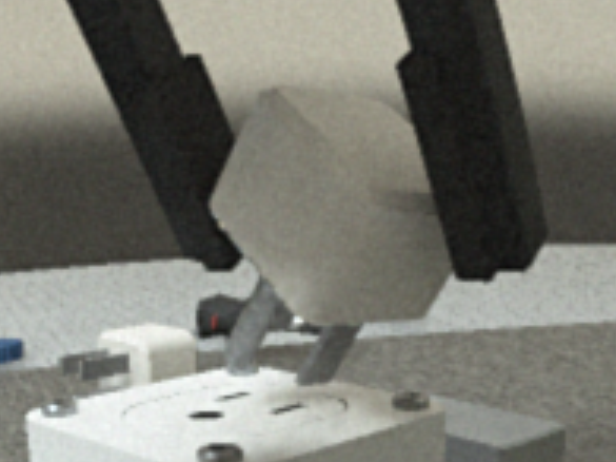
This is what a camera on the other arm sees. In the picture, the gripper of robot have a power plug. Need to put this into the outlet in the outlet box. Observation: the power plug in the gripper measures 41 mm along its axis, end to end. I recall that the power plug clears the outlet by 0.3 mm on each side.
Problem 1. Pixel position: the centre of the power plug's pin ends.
[265, 358]
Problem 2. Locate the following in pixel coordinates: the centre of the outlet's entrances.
[235, 408]
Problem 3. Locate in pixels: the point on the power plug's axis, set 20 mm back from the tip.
[318, 257]
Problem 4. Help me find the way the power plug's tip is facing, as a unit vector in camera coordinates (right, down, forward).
[-0.38, 0.67, 0.64]
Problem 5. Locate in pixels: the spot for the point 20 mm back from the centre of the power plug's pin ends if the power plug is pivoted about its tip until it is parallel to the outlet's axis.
[261, 231]
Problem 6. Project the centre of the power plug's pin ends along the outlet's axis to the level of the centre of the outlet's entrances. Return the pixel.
[266, 401]
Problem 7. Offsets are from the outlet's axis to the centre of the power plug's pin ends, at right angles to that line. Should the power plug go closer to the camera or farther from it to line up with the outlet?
Closer
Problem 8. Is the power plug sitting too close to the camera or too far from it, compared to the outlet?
Too far
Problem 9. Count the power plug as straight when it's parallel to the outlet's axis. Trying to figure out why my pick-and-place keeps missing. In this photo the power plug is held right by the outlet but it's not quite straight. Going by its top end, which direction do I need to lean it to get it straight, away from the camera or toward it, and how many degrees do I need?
Away from the camera, 27°
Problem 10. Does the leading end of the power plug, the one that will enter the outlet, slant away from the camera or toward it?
away
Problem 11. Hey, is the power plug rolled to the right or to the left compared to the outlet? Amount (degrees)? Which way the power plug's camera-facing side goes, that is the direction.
5 deg left
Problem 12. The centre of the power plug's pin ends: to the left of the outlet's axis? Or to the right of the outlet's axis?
right
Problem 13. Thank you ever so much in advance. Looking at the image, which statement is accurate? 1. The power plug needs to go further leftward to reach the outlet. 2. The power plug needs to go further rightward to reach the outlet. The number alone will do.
1
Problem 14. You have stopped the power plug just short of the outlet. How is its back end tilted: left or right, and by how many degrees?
Right, 24°
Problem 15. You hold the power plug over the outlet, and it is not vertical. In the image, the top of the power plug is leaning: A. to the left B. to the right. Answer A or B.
B
